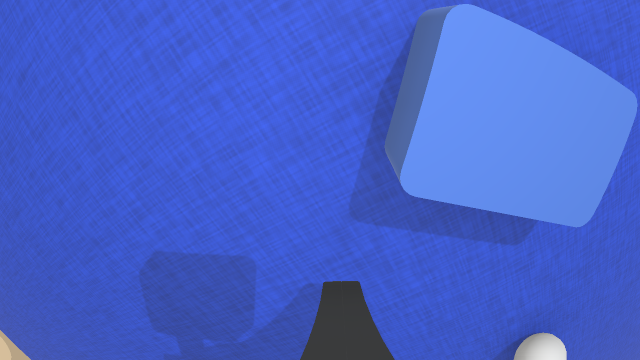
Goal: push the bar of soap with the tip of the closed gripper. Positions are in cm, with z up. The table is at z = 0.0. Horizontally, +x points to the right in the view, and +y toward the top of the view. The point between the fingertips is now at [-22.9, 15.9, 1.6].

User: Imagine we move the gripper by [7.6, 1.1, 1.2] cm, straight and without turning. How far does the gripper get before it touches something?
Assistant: All the way

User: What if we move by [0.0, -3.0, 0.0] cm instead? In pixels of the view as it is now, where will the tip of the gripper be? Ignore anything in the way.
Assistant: [338, 333]
